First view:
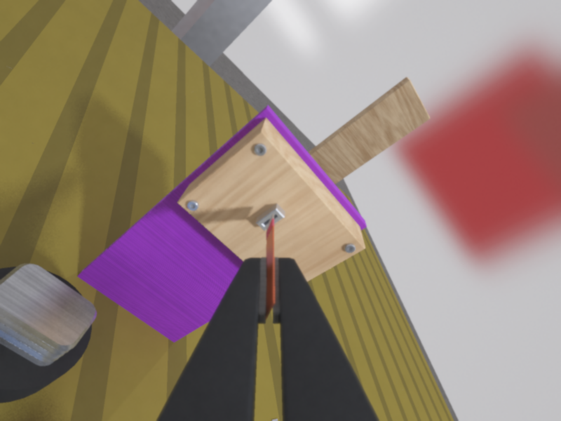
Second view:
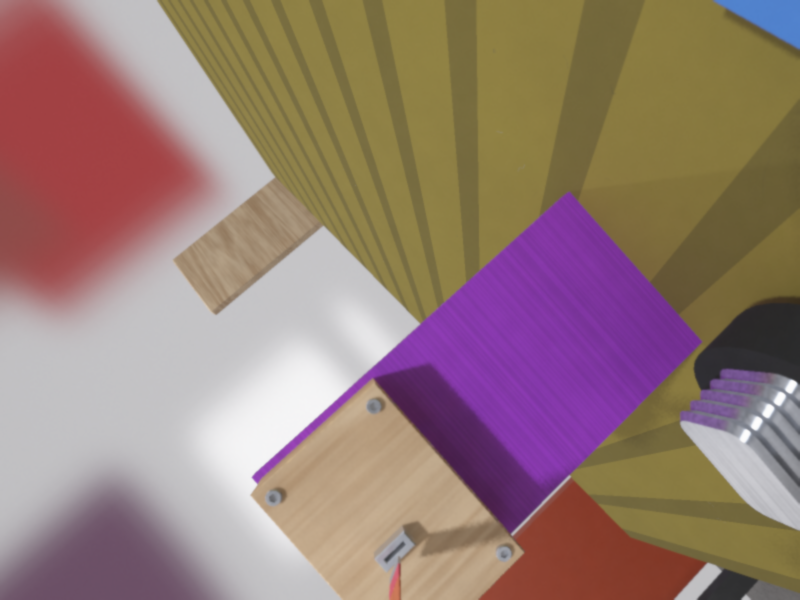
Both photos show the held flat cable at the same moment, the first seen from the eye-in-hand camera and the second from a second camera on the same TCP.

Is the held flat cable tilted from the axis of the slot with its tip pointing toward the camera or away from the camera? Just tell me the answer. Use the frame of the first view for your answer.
away
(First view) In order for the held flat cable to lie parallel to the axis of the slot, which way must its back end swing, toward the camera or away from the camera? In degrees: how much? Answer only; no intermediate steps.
4.1° away
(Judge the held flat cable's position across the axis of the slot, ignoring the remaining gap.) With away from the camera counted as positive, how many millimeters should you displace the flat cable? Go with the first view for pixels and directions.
3 mm
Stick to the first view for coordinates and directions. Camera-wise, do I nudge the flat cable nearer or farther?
farther
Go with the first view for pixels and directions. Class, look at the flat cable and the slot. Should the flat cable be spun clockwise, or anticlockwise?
clockwise
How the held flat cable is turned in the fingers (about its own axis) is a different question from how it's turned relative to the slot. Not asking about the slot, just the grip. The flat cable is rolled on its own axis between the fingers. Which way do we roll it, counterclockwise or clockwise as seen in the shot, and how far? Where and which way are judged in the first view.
Counterclockwise, 21.2°
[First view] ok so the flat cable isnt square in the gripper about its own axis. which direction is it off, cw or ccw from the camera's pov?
cw
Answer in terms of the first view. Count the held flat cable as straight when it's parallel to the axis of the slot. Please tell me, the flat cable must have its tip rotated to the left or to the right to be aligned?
To the right.
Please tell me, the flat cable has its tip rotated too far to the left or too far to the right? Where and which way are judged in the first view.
Too far to the left.
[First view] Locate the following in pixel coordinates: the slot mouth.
(270, 220)
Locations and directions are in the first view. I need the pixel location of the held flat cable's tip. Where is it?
(270, 221)
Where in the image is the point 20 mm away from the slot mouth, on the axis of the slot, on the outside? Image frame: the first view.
(265, 247)
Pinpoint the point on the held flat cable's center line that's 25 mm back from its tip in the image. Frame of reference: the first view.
(269, 254)
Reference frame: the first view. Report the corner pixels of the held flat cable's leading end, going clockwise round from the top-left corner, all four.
(272, 213), (274, 214), (268, 228), (266, 227)
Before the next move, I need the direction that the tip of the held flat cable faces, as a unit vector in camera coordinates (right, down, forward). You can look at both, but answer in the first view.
[-0.02, -0.47, 0.88]
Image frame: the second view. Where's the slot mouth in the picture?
(395, 552)
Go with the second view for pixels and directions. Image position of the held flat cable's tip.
(395, 567)
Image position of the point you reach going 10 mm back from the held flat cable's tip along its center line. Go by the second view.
(395, 587)
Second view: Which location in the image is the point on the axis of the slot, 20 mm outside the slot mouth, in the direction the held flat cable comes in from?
(401, 585)
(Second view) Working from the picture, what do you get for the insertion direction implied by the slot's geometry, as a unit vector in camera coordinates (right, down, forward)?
[-0.09, 0.08, 0.99]
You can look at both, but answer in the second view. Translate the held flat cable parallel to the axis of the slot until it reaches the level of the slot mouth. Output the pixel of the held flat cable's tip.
(393, 561)
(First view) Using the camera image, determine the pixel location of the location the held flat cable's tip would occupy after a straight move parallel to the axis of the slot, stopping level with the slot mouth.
(271, 215)
